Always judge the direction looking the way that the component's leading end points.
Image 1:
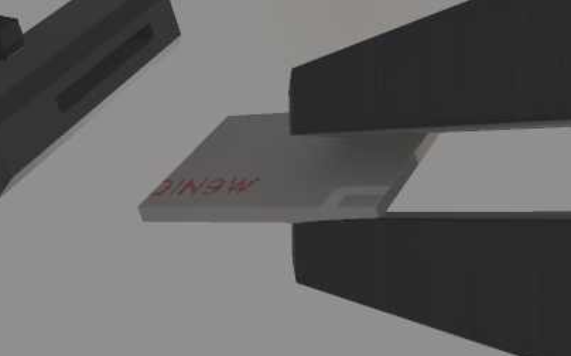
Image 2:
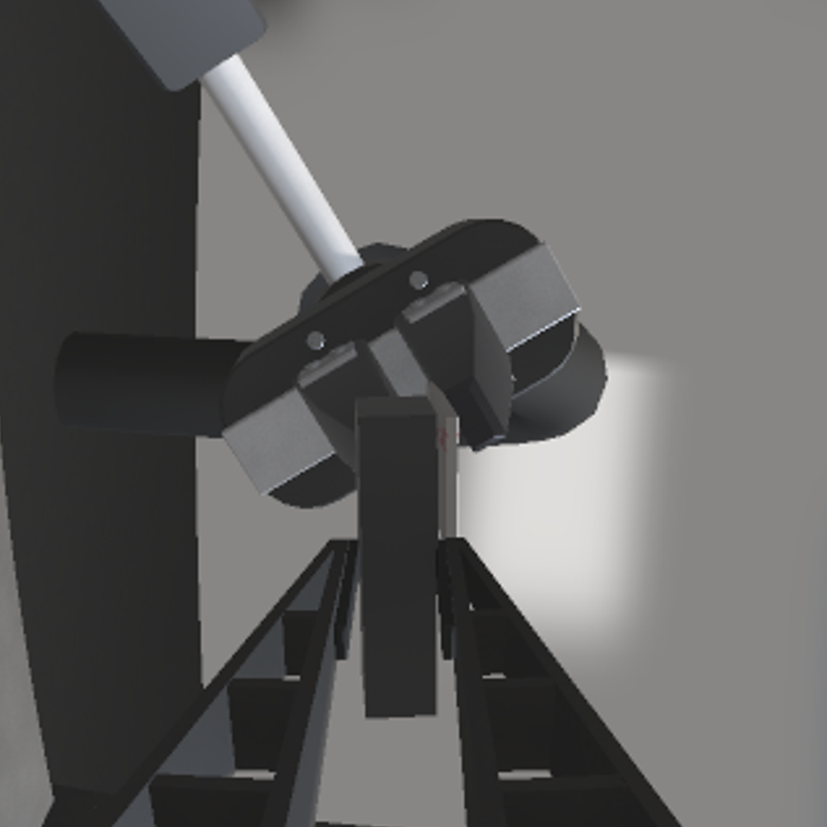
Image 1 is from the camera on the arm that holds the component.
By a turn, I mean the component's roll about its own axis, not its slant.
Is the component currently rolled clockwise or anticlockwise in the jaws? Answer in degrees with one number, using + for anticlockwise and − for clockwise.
30
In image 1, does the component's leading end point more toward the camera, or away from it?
away
